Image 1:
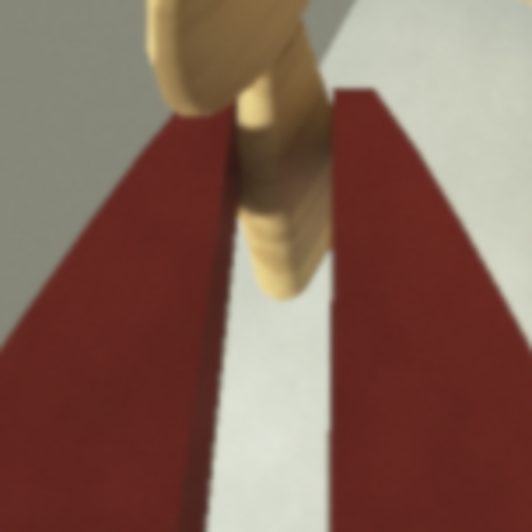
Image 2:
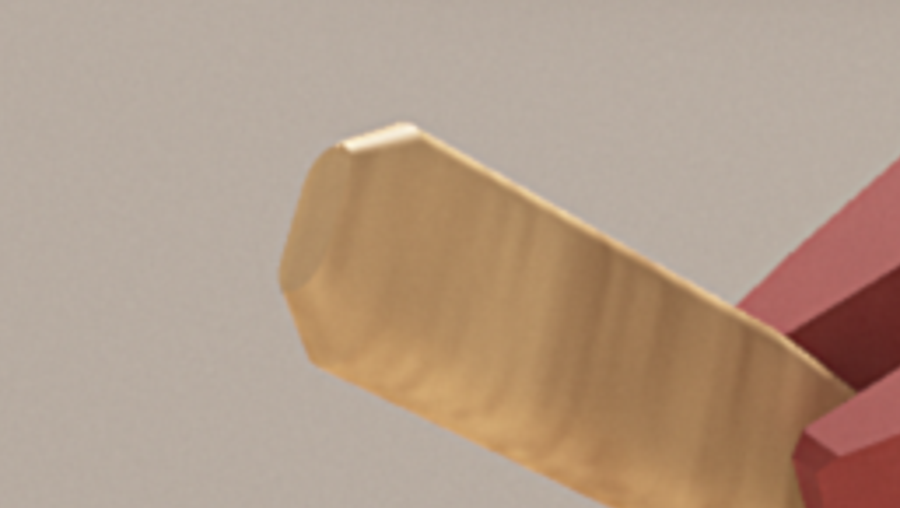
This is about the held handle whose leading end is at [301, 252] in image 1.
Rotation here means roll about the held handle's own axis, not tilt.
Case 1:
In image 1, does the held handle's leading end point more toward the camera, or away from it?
away

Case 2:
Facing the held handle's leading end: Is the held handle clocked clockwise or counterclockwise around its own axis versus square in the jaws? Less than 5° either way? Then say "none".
counterclockwise

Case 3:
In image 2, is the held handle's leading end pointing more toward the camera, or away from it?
toward
